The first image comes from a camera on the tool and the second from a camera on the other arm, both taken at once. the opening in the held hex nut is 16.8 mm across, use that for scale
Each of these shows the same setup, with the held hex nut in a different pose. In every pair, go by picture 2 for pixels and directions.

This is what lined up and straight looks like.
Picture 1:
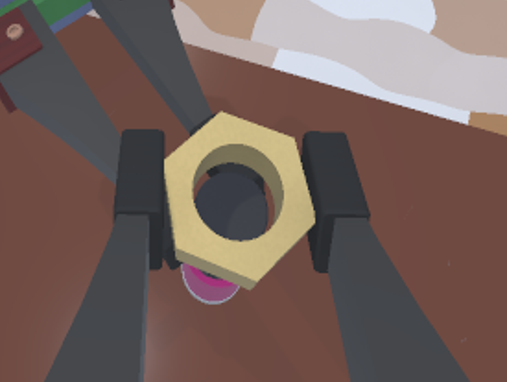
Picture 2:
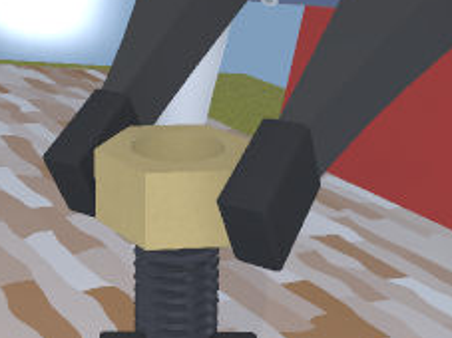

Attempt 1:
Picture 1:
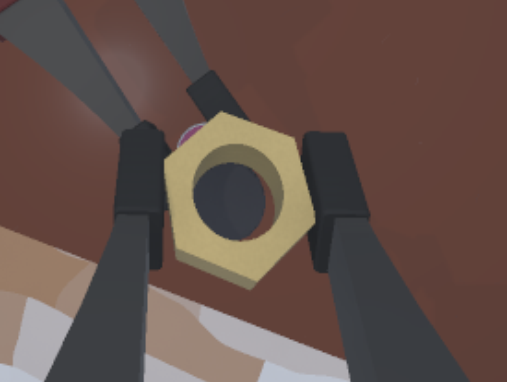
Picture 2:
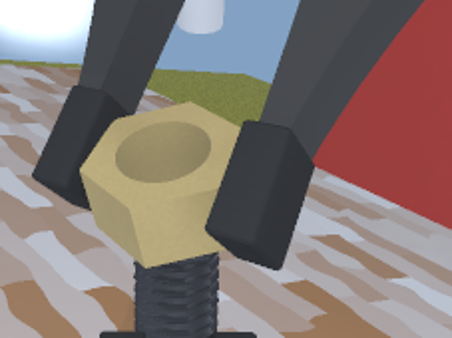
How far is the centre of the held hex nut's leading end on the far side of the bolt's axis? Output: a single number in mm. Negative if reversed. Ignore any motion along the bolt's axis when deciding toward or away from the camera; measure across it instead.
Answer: 0
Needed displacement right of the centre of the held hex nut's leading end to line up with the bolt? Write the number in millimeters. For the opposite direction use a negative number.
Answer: 0
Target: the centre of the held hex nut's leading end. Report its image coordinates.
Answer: (176, 209)
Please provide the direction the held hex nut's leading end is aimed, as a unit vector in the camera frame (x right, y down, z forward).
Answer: [0.21, 0.84, 0.50]

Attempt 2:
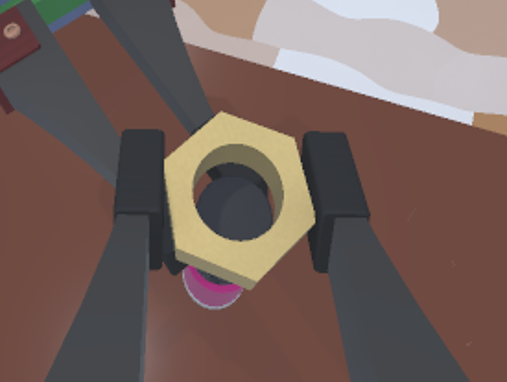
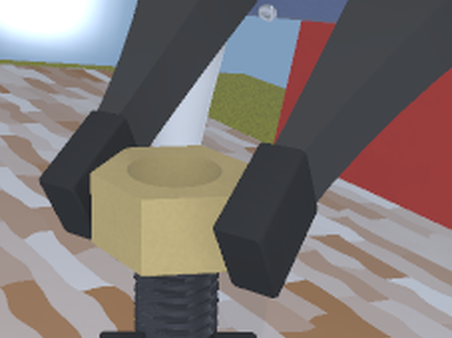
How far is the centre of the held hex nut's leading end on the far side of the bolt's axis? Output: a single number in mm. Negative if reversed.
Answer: -1
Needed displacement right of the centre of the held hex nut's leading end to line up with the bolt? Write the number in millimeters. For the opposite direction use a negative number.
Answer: 1
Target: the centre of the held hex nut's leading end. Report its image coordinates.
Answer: (173, 240)
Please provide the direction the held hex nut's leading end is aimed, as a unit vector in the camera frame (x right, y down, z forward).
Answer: [0.01, 0.97, 0.23]

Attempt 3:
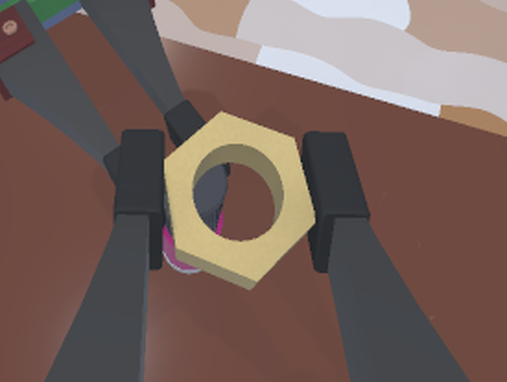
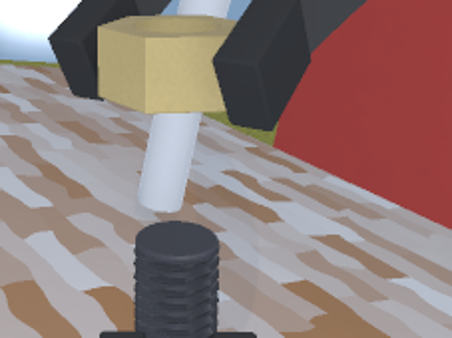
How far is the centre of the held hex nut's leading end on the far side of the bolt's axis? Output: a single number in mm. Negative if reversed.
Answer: 12
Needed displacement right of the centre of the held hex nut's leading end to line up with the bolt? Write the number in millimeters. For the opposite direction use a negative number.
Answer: 1
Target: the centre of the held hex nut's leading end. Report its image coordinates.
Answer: (175, 94)
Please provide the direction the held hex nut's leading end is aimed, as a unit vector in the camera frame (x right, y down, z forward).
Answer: [0.01, 0.97, 0.23]

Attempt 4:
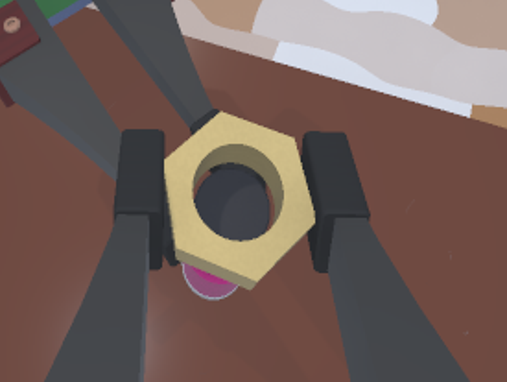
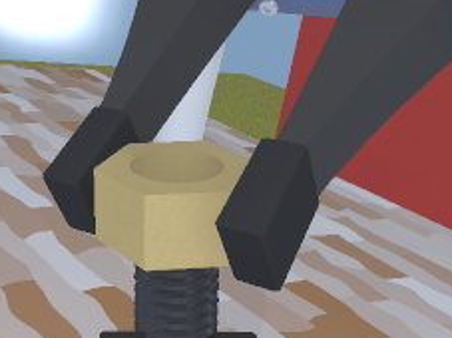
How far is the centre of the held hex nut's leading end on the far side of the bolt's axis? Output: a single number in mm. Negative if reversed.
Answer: 0
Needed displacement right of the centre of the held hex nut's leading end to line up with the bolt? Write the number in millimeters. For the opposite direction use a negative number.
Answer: 0
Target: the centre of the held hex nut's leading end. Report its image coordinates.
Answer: (176, 235)
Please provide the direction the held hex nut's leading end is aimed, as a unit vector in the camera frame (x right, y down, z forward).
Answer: [0.01, 0.97, 0.24]
